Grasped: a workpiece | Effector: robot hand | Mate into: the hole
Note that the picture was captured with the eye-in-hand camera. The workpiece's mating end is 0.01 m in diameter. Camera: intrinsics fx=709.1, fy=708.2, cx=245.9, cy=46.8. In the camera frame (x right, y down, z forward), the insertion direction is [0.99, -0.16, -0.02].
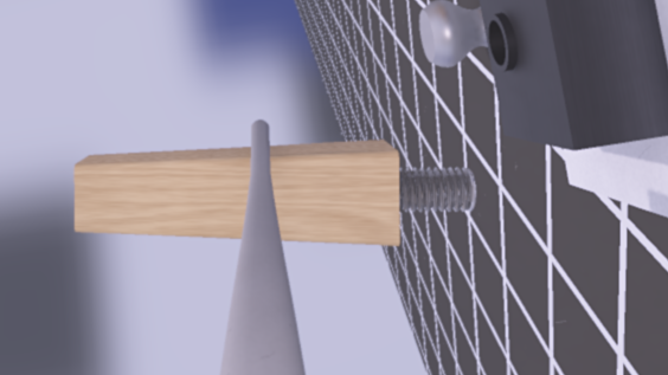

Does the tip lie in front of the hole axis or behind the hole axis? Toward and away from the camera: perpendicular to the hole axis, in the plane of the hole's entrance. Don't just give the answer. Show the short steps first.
Tip at (469, 189), hole at (496, 43)
Gap along the axis ≈ 13.4 mm
Pushed straight in, it lands at (528, 179)
Its miss has a component of 2.2 px toward the viewer
Scale that way ≈ 1.44 px/mm
Offset = 2.2 / 1.44 = 1.5 mm
Answer: In front
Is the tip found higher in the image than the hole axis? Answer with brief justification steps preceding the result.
Tip at (469, 189), hole at (496, 43)
Gap along the axis ≈ 13.4 mm
Pushed straight in, it lands at (528, 179)
Its miss has a component of 140.3 px toward the bottom of the picture
Scale that way ≈ 4.42 px/mm
Offset = 140.3 / 4.42 = 31.7 mm
Answer: No
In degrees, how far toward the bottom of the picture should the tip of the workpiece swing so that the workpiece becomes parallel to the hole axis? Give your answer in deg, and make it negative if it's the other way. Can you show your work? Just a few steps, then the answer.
Tip at (469, 189)
50 mm back along its center line: (247, 190)
If it were straight, that would be at (250, 224)
The difference has a component of 34.4 px toward the top of the picture
At about 4.51 px/mm, that's 34.4 / 4.51 = 7.6 mm
Its tail end leans asin(7.6 / 50) = 9° that way, so its tip points toward the bottom of the picture
Answer: -9
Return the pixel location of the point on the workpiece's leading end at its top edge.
(468, 167)
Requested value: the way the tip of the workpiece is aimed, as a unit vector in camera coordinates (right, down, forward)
[1.00, -0.01, -0.02]
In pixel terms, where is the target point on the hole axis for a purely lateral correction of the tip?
(440, 52)
